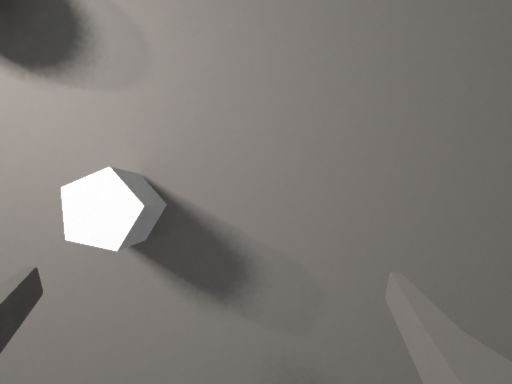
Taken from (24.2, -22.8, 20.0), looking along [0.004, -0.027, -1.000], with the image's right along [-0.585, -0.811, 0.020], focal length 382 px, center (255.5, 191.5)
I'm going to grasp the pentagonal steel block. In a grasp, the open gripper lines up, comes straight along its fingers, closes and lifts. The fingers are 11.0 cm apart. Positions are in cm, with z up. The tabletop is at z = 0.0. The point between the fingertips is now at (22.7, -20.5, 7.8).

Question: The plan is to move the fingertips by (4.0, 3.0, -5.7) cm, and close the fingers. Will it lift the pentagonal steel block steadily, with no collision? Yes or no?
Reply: Yes

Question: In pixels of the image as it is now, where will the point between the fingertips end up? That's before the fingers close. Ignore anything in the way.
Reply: (122, 223)
